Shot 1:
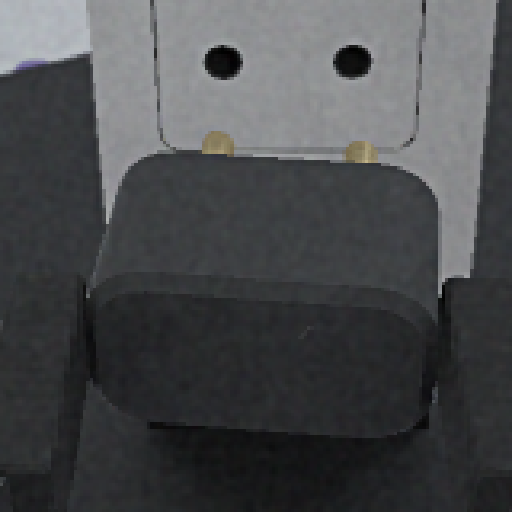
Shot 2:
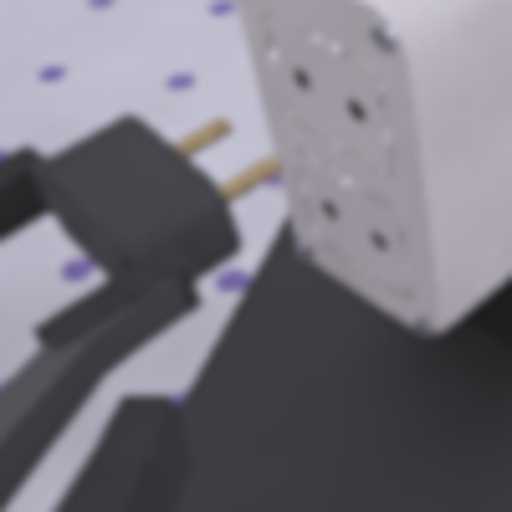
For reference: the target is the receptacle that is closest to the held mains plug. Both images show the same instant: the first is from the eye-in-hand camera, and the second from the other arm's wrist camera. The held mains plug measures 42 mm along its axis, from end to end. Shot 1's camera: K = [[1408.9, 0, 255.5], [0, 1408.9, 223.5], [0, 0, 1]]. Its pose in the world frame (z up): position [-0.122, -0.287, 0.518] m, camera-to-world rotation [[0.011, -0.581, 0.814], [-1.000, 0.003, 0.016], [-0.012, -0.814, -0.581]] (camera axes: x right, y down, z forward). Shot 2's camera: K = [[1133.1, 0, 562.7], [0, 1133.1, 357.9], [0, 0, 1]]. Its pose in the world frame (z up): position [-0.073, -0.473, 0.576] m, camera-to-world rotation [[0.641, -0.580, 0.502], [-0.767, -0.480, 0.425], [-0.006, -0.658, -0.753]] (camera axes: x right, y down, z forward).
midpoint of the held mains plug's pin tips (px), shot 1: [289, 147]
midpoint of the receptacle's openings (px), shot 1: [287, 62]
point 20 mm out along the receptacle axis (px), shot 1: [289, 134]
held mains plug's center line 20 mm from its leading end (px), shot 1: [276, 242]
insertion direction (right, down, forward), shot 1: [0.01, -0.58, 0.81]
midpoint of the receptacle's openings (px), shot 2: [328, 94]
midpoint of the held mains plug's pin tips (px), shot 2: [251, 142]
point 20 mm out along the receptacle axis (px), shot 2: [262, 135]
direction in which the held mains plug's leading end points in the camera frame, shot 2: [0.71, -0.57, 0.42]
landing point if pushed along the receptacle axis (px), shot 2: [329, 94]
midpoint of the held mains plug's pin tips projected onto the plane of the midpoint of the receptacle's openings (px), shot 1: [288, 62]
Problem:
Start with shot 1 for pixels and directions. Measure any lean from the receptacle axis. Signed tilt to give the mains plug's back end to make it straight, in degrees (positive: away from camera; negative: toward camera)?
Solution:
-3.3°
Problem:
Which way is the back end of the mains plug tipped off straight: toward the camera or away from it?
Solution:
The back end is tipped away from the camera.
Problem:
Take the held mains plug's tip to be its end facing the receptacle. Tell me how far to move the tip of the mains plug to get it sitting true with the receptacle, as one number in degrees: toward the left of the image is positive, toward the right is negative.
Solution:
5.3°
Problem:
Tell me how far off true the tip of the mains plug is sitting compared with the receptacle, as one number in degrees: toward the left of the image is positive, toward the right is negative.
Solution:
-5.3°
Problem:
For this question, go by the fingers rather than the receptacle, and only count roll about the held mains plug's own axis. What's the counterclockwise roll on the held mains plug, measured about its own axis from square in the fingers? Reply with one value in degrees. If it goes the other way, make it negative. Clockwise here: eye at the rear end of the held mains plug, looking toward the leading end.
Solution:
0.2
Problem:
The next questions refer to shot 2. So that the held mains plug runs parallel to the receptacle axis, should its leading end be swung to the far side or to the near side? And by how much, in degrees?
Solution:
far side, 6.2°
